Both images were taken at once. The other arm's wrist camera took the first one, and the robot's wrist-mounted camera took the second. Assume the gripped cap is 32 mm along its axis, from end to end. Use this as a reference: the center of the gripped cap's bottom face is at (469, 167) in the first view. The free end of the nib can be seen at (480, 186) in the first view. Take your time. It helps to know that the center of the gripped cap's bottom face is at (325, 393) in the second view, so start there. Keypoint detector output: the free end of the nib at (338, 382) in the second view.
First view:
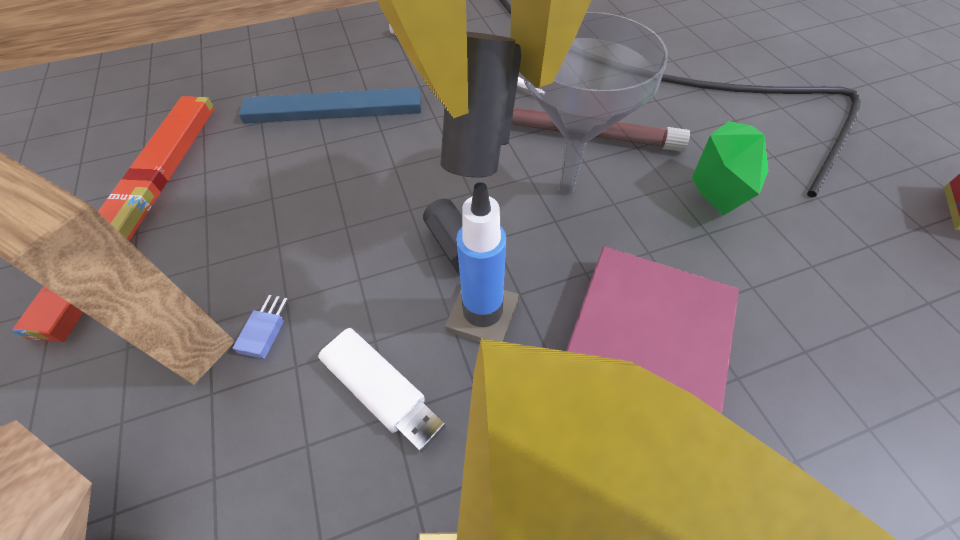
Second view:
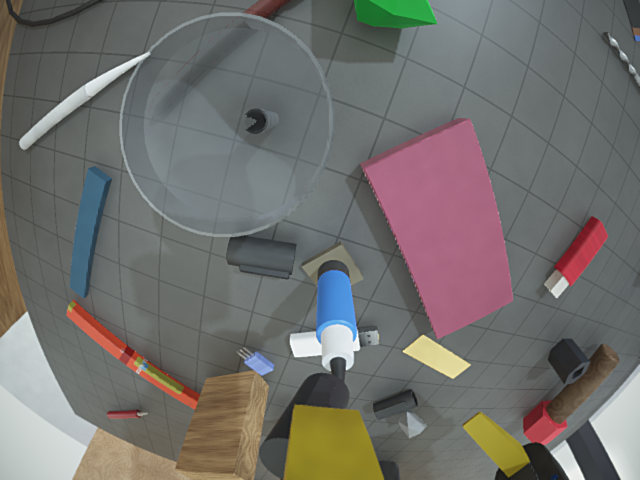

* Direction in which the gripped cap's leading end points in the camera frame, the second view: [0.25, -0.05, 0.97]
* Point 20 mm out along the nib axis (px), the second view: (341, 436)
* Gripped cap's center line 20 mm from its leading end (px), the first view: (477, 89)
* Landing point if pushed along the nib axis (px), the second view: (325, 382)
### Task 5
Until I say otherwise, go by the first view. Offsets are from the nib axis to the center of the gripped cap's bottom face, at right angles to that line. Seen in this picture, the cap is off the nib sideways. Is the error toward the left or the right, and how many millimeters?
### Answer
Toward the left, 2.9 mm
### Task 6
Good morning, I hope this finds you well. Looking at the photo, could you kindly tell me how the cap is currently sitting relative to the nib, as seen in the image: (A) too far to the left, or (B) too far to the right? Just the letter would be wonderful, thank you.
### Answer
A
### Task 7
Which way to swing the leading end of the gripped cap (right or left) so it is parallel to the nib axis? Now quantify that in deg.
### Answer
Right, 8 degrees
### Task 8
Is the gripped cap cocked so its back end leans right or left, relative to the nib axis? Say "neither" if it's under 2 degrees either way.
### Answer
Right
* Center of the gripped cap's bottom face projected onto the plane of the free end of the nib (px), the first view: (469, 178)
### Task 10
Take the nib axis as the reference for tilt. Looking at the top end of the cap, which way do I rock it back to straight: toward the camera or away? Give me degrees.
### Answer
Toward the camera, 24°
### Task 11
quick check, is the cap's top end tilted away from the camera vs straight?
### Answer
yes
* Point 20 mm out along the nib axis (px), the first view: (479, 126)
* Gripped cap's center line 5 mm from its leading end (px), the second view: (321, 401)
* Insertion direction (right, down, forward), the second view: [0.01, -0.41, 0.91]
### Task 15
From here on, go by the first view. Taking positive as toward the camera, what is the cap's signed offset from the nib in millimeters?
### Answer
-3.3 mm
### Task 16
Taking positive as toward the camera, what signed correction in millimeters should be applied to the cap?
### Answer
+3.3 mm
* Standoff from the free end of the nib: 4.2 mm
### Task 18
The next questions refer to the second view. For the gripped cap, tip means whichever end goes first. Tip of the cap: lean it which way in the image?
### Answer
Left
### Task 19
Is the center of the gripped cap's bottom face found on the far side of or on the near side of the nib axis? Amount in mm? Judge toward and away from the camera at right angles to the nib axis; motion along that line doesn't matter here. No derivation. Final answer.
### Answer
Far side, 0.2 mm
